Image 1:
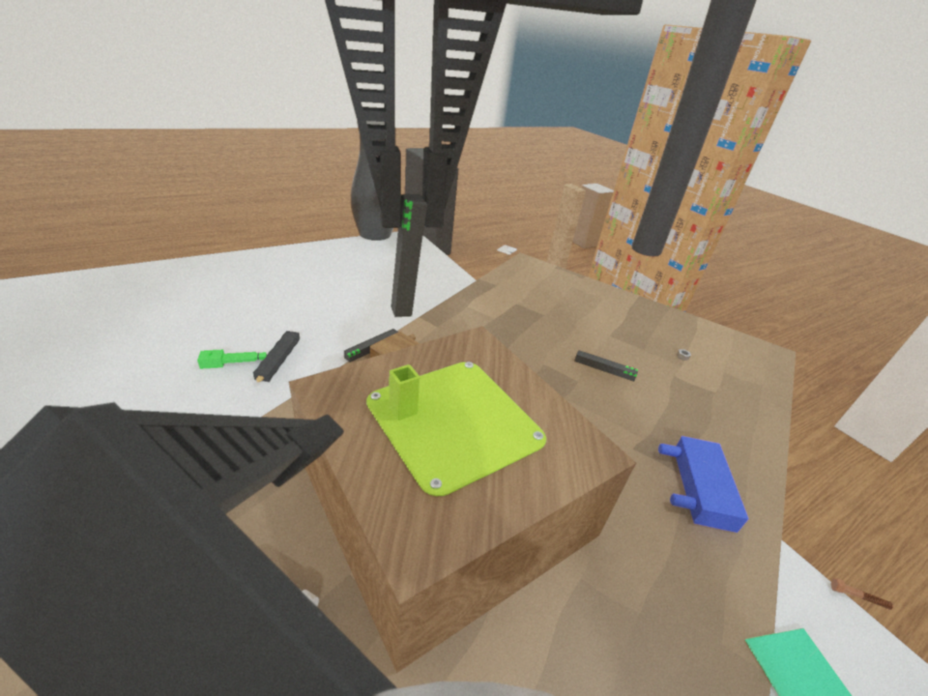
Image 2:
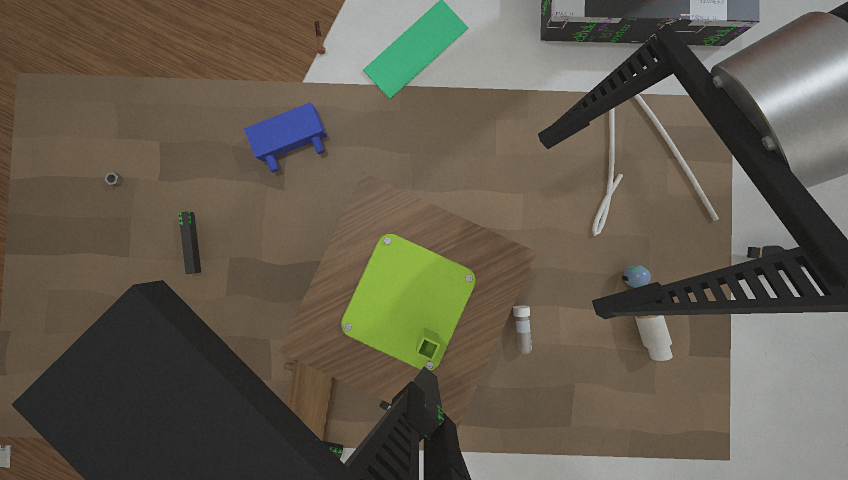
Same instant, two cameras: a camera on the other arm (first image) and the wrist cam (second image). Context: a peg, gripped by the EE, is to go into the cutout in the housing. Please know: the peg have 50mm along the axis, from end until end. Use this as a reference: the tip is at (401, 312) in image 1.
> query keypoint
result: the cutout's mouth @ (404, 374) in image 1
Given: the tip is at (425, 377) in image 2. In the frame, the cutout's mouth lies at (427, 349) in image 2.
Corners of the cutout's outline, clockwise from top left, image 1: (392, 371), (408, 366), (416, 376), (400, 381)
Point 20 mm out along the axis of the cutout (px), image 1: (405, 338)
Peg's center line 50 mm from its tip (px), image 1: (414, 198)
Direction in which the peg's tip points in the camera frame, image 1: [-0.18, 0.76, 0.63]
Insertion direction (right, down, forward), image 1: [-0.10, 0.80, 0.59]
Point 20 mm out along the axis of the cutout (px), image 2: (428, 361)
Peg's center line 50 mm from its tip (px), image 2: (427, 422)
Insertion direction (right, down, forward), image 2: [0.00, 0.03, 1.00]
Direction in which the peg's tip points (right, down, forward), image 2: [-0.01, 0.12, 0.99]
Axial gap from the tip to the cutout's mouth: 30.8 mm
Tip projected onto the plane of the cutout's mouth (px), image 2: (425, 356)
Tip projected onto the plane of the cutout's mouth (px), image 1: (399, 369)
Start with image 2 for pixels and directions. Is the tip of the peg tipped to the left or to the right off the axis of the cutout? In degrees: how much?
0°
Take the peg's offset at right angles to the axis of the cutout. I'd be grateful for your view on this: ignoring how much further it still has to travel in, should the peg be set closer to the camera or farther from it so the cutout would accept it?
closer
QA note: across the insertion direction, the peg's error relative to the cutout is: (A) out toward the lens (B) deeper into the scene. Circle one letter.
B
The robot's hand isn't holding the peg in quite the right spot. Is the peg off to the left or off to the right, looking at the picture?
It's off to the left.
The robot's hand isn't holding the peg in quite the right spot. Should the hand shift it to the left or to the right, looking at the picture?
It should shift it to the right.
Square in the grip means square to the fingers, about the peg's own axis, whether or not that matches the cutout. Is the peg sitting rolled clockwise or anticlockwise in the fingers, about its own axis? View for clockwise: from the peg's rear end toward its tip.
Anticlockwise
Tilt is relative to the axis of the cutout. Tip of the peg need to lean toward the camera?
Yes
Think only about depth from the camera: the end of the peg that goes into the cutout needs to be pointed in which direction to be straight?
Toward the camera
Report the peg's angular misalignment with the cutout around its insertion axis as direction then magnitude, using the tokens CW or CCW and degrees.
CW 13
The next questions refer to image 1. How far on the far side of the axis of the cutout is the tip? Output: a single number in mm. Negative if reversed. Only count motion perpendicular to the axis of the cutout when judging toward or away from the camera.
3.6
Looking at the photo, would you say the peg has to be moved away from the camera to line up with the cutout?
No
